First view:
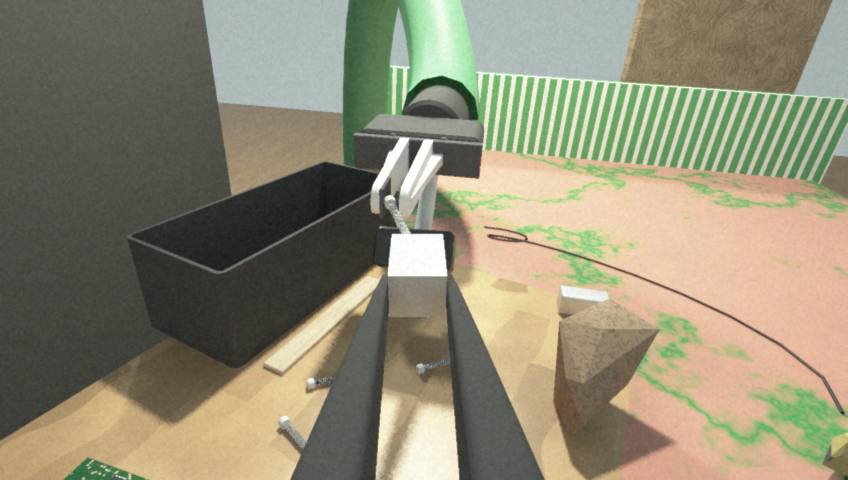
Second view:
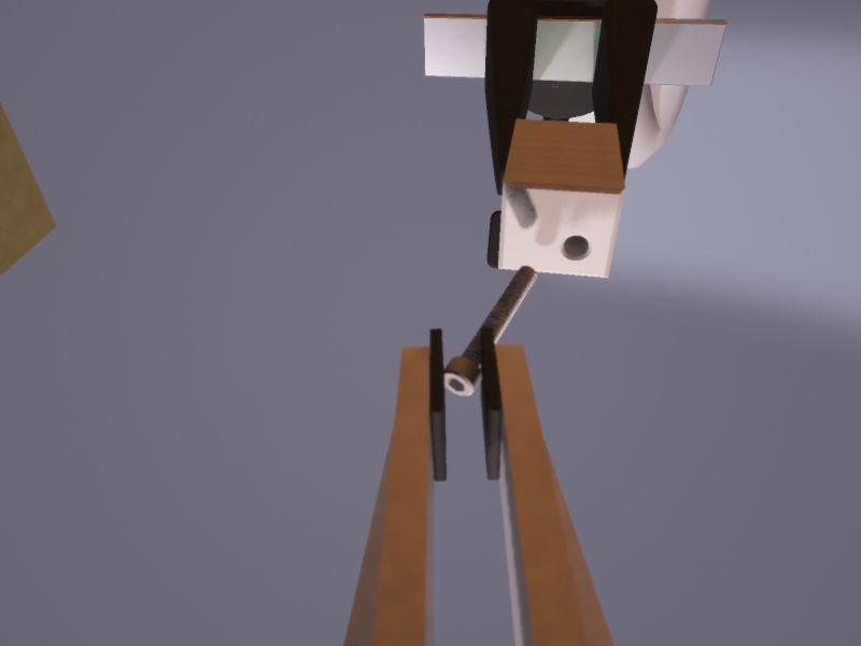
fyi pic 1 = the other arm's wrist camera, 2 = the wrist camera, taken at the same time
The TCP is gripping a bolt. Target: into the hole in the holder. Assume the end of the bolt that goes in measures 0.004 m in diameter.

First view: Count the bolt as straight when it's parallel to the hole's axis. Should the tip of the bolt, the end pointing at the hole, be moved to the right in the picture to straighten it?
No

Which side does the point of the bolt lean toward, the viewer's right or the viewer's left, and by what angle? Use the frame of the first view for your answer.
The viewer's right, 19°

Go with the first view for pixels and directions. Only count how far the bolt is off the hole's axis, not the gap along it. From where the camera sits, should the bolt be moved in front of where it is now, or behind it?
behind

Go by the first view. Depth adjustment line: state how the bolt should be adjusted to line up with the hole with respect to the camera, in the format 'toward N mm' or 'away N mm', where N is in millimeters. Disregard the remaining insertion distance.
away 2.5 mm

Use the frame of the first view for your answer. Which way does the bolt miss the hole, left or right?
left

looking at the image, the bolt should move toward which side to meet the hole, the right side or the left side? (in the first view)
the right side

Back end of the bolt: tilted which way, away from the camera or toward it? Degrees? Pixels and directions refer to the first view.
Toward the camera, 10°
